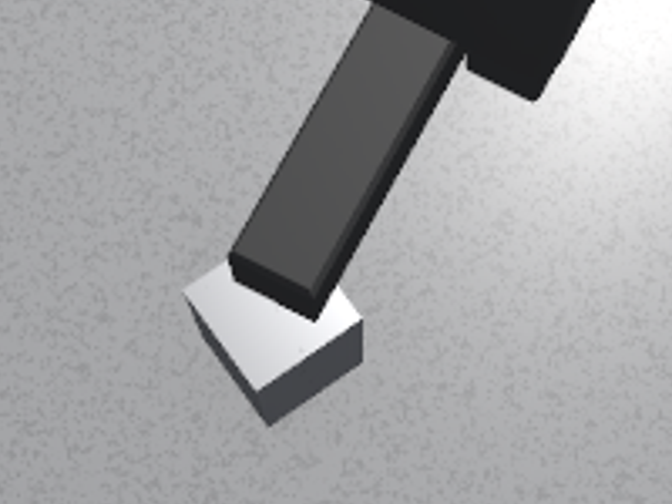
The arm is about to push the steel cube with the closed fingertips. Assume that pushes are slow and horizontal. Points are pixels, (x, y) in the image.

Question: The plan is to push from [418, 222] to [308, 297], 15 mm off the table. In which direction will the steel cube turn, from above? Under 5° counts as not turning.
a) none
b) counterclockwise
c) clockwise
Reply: a
